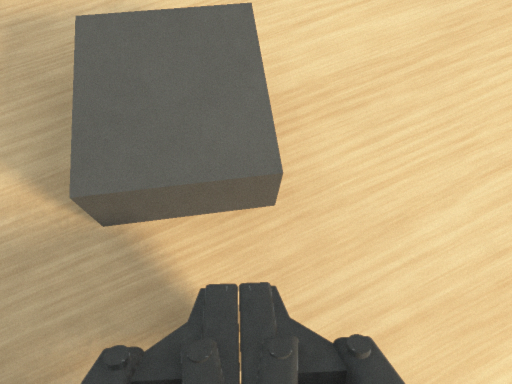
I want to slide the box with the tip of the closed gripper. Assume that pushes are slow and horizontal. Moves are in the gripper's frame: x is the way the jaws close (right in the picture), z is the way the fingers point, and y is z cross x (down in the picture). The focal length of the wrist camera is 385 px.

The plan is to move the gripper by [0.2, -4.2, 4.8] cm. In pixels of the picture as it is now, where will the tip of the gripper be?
[240, 108]

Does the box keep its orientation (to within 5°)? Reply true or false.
false

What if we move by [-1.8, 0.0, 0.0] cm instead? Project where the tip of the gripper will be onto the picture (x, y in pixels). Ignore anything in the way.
[165, 325]
